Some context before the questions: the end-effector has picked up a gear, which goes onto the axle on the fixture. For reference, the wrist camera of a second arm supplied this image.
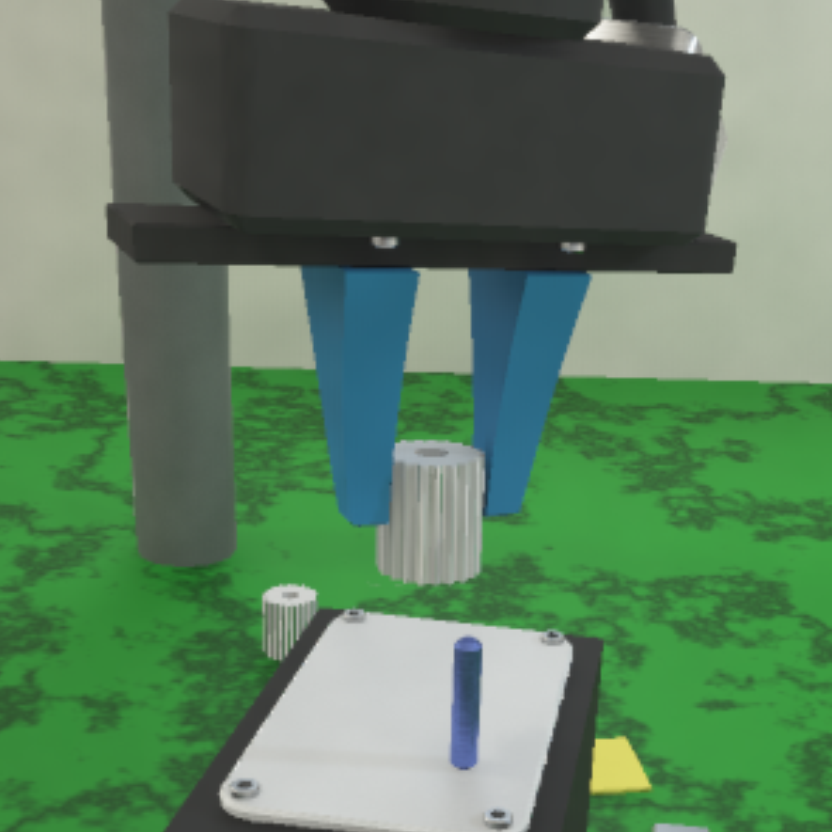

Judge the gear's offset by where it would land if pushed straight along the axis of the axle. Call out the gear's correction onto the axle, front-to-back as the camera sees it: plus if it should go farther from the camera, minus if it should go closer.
-8.9 mm
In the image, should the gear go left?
No
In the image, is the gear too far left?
Yes
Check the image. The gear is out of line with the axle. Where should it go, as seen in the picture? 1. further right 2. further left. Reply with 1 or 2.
1
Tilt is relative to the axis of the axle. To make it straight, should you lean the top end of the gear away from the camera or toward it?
toward
